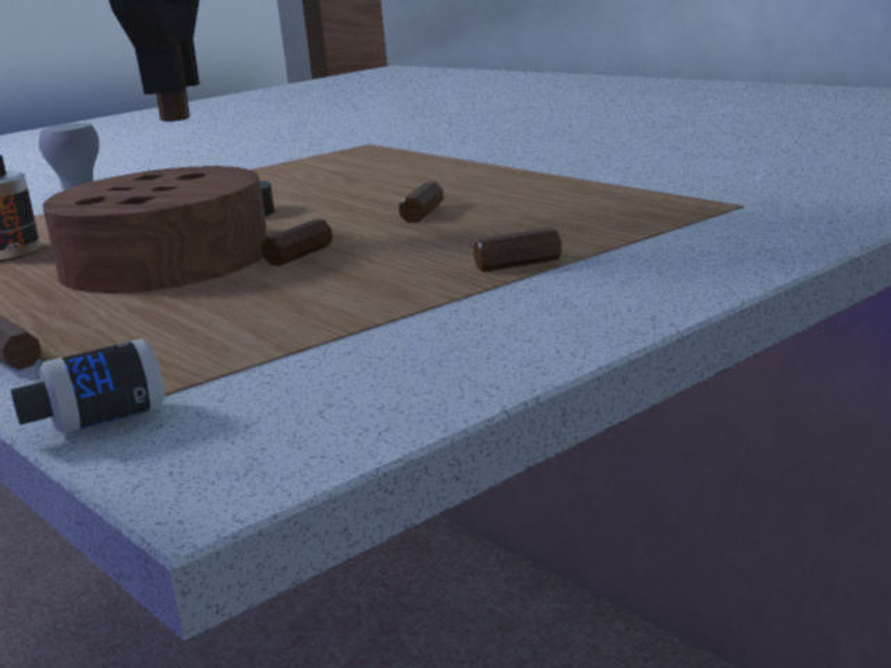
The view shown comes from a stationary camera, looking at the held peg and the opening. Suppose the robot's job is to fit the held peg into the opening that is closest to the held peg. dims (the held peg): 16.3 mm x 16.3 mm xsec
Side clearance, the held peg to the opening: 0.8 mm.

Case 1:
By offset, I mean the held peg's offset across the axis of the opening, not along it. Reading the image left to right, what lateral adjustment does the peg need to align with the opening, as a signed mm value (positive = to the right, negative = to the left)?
+3.7 mm
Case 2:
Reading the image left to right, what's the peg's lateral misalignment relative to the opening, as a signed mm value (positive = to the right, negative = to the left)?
-3.7 mm
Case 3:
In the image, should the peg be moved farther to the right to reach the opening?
Yes
